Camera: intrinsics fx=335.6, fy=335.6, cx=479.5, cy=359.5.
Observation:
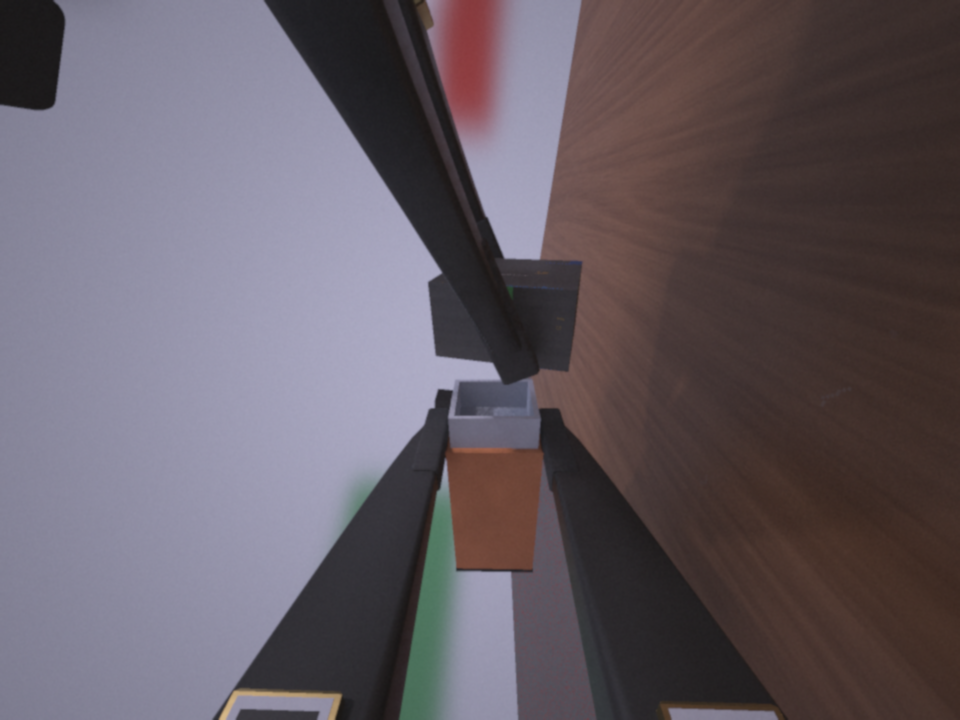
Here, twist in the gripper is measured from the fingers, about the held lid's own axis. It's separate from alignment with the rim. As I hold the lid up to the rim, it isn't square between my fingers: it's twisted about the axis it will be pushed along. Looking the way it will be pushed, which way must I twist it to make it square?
Counterclockwise

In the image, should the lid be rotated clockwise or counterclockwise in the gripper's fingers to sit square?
counterclockwise

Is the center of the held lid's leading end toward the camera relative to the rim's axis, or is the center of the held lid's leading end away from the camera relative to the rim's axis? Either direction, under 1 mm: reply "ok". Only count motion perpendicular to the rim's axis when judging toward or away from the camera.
toward

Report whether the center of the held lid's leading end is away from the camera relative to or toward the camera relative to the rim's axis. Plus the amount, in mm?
6.5 mm toward

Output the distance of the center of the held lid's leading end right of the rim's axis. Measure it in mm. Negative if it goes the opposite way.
+5.4

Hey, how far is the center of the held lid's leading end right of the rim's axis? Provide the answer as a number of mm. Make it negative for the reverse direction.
+5.4

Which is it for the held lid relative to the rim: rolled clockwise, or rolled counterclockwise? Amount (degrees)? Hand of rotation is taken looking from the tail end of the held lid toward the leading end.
15° clockwise

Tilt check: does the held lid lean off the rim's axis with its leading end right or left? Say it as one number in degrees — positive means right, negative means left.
+1
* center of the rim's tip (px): [493, 397]
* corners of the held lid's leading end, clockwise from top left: [469, 318], [575, 327], [568, 372], [435, 356]
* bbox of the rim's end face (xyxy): [448, 379, 540, 418]
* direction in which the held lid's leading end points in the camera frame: [0.03, 0.88, 0.47]
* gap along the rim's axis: 26.1 mm
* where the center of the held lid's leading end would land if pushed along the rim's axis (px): [508, 408]
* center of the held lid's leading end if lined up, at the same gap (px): [493, 332]
